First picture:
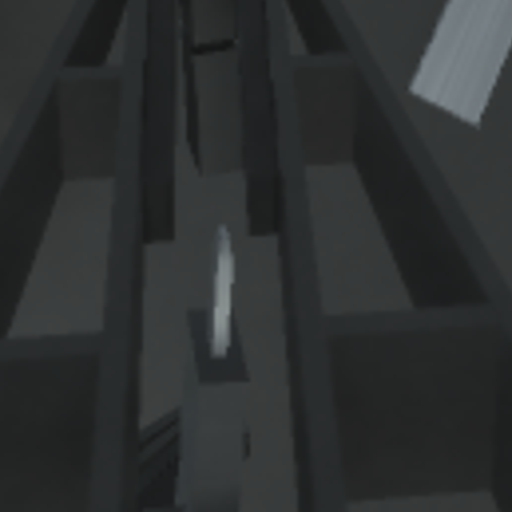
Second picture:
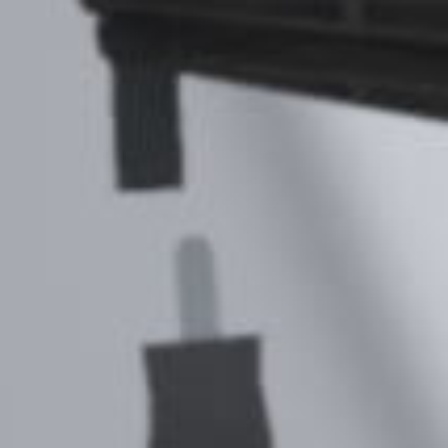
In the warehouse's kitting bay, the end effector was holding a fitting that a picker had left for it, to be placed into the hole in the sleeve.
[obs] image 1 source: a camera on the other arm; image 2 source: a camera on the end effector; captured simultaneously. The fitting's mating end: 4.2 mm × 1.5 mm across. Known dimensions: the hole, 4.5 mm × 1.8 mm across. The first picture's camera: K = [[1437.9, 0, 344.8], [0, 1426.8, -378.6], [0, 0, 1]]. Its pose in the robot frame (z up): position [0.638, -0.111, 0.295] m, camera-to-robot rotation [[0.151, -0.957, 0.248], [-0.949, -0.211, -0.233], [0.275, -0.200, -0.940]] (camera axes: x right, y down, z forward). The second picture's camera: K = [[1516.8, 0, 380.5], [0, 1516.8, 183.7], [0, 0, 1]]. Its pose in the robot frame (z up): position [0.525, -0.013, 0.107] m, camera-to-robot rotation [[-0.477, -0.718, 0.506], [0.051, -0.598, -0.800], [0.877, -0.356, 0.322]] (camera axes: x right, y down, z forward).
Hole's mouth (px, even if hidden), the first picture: (215, 155)
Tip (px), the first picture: (223, 232)
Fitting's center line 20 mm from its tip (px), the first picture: (212, 408)
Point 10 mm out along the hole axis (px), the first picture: (220, 240)
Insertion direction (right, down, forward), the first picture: [-0.03, -0.98, -0.18]
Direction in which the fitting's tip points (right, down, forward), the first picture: [0.07, -0.99, -0.13]
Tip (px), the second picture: (192, 237)
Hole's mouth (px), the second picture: (150, 184)
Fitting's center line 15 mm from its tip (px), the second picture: (203, 369)
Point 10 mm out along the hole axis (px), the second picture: (154, 272)
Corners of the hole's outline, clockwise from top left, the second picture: (129, 182), (171, 180), (170, 186), (128, 187)
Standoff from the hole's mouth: 6.4 mm
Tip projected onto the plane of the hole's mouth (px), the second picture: (189, 181)
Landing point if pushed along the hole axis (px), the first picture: (220, 176)
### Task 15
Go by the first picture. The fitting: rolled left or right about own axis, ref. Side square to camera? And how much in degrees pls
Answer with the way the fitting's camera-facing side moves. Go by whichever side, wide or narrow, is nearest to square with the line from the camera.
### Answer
Hard to tell from this view: somewhere between 11° left and 33° right. A closer look or another angle would help.
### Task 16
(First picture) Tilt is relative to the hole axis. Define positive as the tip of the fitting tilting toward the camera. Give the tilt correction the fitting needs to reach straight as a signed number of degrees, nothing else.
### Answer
2
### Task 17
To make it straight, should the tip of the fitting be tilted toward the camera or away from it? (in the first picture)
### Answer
The tip should be tilted 2° toward the camera.
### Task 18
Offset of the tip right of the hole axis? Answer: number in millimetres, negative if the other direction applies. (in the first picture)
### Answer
0.4
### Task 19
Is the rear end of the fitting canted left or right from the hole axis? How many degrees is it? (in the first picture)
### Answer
6° left
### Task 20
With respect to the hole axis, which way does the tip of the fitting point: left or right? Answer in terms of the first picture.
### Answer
Right
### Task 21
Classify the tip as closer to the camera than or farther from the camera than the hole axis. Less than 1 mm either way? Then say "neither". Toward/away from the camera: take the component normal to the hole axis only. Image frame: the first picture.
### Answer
Closer
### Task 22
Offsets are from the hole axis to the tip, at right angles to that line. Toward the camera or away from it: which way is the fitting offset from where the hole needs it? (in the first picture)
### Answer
Toward
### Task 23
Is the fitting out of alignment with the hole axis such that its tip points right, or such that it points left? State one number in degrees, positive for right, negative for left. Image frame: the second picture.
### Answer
-1
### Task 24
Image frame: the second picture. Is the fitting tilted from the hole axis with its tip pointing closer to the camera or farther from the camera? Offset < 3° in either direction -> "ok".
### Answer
Farther
